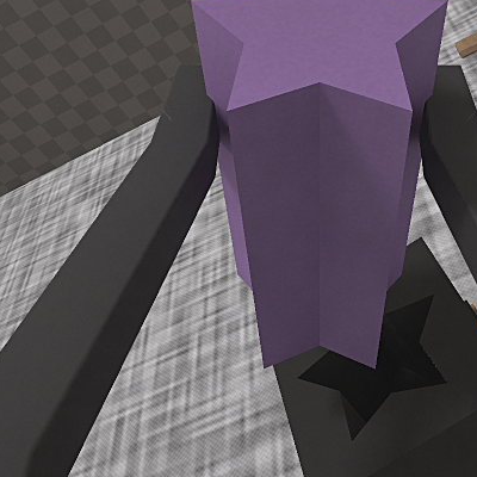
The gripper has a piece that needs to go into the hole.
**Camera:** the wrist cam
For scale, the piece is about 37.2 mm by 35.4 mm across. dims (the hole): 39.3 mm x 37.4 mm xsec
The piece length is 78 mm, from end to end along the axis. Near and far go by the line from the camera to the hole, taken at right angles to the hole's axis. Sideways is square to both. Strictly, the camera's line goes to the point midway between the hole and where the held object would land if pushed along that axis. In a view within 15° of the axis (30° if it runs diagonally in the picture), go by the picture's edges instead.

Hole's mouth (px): [374, 355]
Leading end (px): [319, 298]
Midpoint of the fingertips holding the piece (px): [319, 85]
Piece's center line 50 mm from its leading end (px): [319, 156]
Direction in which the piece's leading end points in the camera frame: [0.00, 0.67, 0.74]
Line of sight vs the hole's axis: 41°
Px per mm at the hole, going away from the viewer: 3.3
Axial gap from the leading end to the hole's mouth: 22.6 mm
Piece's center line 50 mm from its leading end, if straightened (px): [196, 138]
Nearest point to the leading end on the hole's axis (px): [331, 298]
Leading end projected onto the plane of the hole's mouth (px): [362, 355]
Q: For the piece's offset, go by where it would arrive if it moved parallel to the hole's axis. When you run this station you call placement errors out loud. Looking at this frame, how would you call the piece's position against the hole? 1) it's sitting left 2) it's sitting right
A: 1
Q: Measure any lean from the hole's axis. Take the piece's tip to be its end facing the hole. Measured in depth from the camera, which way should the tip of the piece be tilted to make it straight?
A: Toward the camera
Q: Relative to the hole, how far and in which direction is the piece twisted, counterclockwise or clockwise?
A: It's twisted 20° clockwise.
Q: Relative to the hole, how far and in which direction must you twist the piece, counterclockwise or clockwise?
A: Twist it 20° counterclockwise.
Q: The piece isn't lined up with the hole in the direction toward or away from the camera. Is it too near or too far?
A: Too far
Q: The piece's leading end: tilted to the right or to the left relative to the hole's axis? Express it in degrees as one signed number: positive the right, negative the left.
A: -17
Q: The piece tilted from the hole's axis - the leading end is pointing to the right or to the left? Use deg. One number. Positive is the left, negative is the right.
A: 17
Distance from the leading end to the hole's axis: 3.1 mm
